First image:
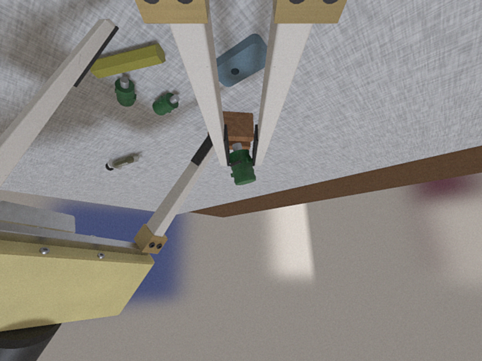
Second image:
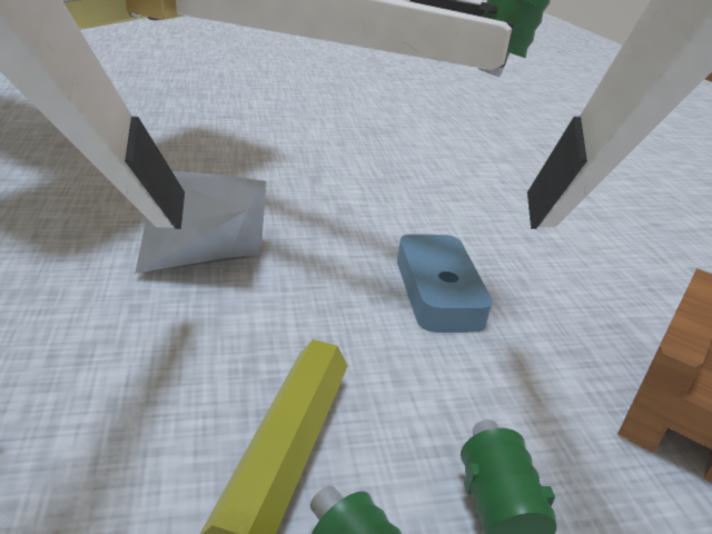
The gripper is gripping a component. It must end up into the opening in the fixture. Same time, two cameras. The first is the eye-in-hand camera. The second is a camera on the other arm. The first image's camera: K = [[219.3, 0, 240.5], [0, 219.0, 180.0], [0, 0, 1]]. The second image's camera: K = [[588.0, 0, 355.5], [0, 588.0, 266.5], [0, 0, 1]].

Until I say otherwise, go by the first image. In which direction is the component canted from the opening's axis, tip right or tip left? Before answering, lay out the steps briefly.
Tip at (236, 144)
20 mm back along its center line: (242, 170)
If it were straight, that would be at (236, 169)
The difference has a component of 5.9 px right
At about 1.4 px/mm, that's 5.9 / 1.4 = 4.2 mm
Its rear end leans asin(4.2 / 20) = 12° that way, so its tip points left
Final answer: left

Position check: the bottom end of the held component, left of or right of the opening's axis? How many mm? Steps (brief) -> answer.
Tip at (236, 144), opening at (235, 71)
Gap along the axis ≈ 70.0 mm
Pushed straight in, it lands at (235, 70)
Its miss has a component of 0.3 px right
Scale that way ≈ 1.18 px/mm
Offset = 0.3 / 1.18 = 0.3 mm
Final answer: 0.3 mm right

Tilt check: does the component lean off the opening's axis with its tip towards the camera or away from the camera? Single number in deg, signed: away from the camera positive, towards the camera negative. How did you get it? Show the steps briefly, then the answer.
If it were straight, the component would be seen about 62° from end-on
It's seen about 70° from end-on
Its rear end leans 70 - 62 = 8° away from the camera, so its tip points towards the camera
Final answer: -8

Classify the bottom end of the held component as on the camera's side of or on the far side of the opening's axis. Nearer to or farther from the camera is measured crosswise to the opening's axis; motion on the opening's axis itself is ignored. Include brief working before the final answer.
The first image: tip at (236, 144), opening at (235, 71)
The second image: tip at (488, 73), opening at (448, 276)
Let g be the gap along the axis, d the offset away from the first image's camera, and s the offset to the right in the first image
s ≈ 0.2 mm
In the first image it looks 48.4 mm out along the axis: 0.7 g + 0.71 d = 48.4
In the second image it looks 59.7 mm out along the axis: 0.85 g - 0.14 d + 0.51 s = 59.7
Solving: g = 70.0 mm, d = -0.8 mm
Final answer: camera's side
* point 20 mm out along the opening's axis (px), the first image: (235, 90)
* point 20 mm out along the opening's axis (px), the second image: (459, 226)
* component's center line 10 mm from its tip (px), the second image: (503, 37)
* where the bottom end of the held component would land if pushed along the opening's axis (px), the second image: (446, 275)

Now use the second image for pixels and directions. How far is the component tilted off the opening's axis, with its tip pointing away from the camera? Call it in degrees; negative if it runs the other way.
-10
